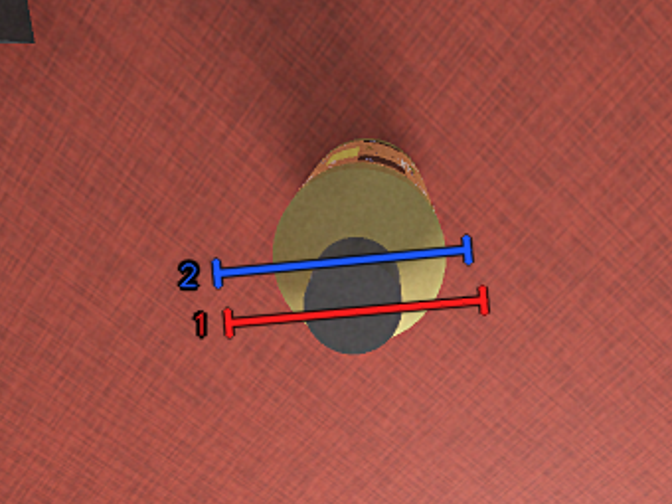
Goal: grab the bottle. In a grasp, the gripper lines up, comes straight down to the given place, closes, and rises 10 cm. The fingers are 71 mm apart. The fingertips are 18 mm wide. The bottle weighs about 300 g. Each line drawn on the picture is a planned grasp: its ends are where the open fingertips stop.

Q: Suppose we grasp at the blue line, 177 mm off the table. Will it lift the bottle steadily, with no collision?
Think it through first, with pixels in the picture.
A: Open fingertips: (217, 273) and (467, 249)
Way in: clear.
The fingers overlap it by 6 mm from their tips.
Width at the pads: 26 mm
Once gripped, the pads press on it about 15° from head-on.
Weight: about 300 g
Center of mass: (363, 231), 9 mm horizontally from the middle of where it's gripped
The pads can hold that.
Answer: Yes
